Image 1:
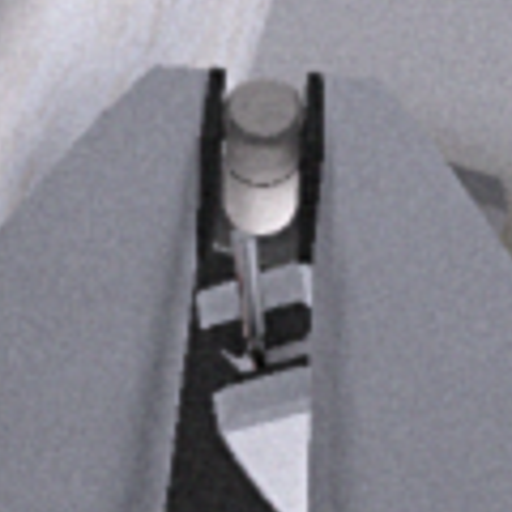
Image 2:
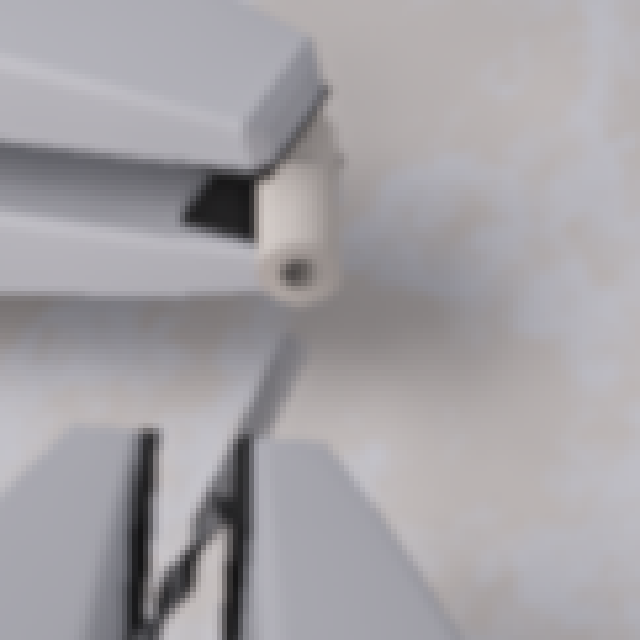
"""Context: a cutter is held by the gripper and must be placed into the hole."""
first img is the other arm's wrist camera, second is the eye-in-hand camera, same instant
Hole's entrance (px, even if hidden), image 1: (260, 202)
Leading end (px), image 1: (243, 231)
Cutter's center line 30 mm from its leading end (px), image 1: (256, 360)
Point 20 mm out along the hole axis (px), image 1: (257, 261)
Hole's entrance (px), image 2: (299, 273)
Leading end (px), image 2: (296, 345)
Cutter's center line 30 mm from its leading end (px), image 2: (185, 569)
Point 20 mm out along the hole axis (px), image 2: (299, 419)
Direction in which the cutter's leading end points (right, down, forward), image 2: [0.41, -0.62, 0.67]
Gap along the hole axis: 8 mm
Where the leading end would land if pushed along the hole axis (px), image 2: (296, 287)
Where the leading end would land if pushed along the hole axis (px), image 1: (244, 205)

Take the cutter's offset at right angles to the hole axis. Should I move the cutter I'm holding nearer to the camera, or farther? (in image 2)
I should move it nearer.

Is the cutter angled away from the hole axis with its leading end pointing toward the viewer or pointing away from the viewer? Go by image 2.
Away

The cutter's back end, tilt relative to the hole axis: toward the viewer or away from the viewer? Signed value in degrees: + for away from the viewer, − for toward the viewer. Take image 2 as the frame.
-2

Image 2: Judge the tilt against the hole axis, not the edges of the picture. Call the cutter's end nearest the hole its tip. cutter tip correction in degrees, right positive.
-19

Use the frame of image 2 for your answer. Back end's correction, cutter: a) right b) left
a

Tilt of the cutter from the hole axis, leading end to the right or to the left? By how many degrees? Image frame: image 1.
Left, 4°

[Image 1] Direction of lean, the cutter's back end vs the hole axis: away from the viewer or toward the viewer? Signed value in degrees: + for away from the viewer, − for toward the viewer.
-18

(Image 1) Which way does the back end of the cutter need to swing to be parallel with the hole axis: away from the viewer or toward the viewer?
Away
